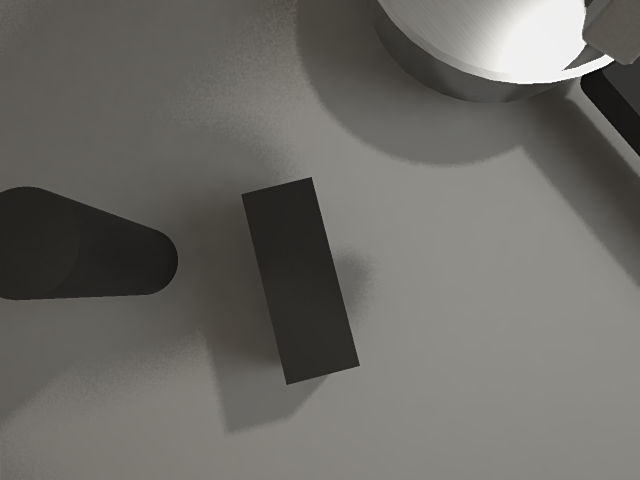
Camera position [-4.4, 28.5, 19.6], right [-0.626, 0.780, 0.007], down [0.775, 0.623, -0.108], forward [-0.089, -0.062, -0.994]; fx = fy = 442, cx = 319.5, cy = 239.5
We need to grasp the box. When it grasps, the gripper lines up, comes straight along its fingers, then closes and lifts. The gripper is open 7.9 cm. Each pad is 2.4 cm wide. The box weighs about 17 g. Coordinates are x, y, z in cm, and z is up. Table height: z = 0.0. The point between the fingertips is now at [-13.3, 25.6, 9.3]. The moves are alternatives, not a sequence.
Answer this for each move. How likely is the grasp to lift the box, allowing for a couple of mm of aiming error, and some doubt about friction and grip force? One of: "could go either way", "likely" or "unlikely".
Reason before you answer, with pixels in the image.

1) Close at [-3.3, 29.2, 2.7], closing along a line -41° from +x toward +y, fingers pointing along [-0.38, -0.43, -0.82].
Open fingertips: [208, 343] and [415, 305]
Their height above the table: 2.7 cm
Way in: clear.
The fingers overlap it by 1.9 cm from their tips.
Width at the pads: 2.7 cm
Once gripped, the pads press on it head-on.
Weight: about 17 g
Center of mass: [301, 279]
The pads can hold that.
Answer: likely

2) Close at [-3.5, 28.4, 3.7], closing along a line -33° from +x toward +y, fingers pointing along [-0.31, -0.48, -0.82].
Open fingertips: [190, 343] and [402, 272]
Their height above the table: 3.7 cm
Way in: clear.
The fingers overlap it by 0.9 cm from their tips.
Width at the pads: 2.6 cm
Once gripped, the pads press on it about 5° from head-on.
Weight: about 17 g
Center of mass: [301, 279]
The pads can hold that.
Answer: likely

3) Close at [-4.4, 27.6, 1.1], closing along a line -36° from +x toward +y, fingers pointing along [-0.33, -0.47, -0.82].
Open fingertips: [206, 300] and [389, 248]
Their height above the table: 1.1 cm
Way in: clear.
The fingers overlap it by 4.1 cm from their tips.
Width at the pads: 2.6 cm
Once gripped, the pads press on it head-on.
Weight: about 17 g
Center of mass: [301, 279]
The pads can hold that.
Answer: likely

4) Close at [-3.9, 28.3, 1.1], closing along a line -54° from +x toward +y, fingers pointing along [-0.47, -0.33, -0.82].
Open fingertips: [210, 289] and [400, 300]
Their height above the table: 1.1 cm
Way in: clear.
The fingers overlap it by 4.0 cm from their tips.
Width at the pads: 3.4 cm
Once gripped, the pads press on it head-on.
Weight: about 17 g
Center of mass: [301, 279]
The pads can hold that.
Answer: likely

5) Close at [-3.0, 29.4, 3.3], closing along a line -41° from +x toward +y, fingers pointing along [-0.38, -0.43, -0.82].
Open fingertips: [202, 354] and [417, 315]
Their height above the table: 3.3 cm
Way in: clear.
The fingers overlap it by 1.3 cm from their tips.
Width at the pads: 2.6 cm
Once gripped, the pads press on it head-on.
Weight: about 17 g
Center of mass: [301, 279]
The pads can hold that.
Answer: likely

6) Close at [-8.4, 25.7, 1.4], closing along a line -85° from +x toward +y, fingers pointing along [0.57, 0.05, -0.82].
Open fingertips: [246, 119] and [403, 221]
Their height above the table: 1.4 cm
Way in: clear.
Between the pads: nothing. They close 0.1 cm to the side of it.
Answer: unlikely

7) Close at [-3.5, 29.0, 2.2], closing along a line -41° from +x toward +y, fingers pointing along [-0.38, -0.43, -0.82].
Open fingertips: [209, 333] and [410, 297]
Their height above the table: 2.2 cm
Way in: clear.
The fingers overlap it by 2.5 cm from their tips.
Width at the pads: 2.7 cm
Once gripped, the pads press on it head-on.
Weight: about 17 g
Center of mass: [301, 279]
The pads can hold that.
Answer: likely
